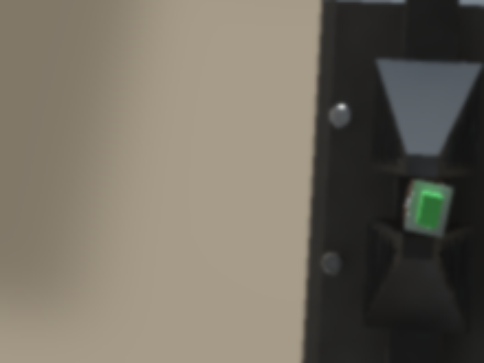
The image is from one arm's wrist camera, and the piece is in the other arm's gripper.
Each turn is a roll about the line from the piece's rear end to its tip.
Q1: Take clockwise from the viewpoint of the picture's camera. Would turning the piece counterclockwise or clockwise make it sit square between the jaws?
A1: Counterclockwise
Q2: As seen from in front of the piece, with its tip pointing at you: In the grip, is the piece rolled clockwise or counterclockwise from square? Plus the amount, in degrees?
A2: Clockwise, 9°
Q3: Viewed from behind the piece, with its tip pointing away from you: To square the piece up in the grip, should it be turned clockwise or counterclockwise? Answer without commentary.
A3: Clockwise
